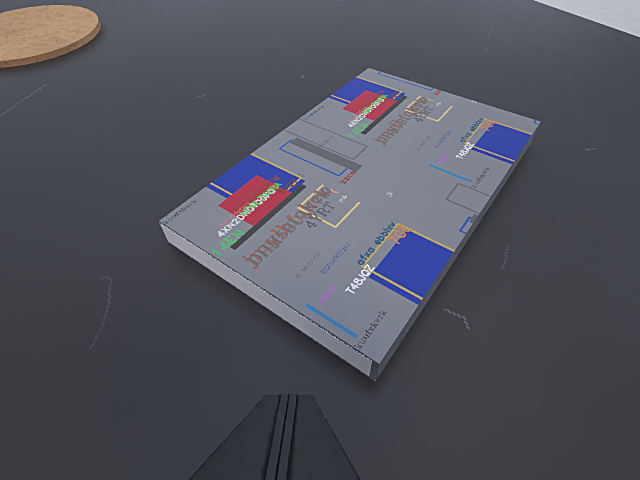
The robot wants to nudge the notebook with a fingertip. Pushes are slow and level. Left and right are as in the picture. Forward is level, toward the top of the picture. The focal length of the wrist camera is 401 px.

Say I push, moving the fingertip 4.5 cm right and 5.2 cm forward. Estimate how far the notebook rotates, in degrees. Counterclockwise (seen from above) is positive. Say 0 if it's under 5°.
20

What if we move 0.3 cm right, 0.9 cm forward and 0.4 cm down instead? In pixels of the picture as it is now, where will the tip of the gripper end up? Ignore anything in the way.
[301, 377]

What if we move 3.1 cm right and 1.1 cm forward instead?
[401, 364]

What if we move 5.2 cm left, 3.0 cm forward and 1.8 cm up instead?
[101, 272]

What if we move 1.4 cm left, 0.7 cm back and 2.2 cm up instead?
[211, 401]
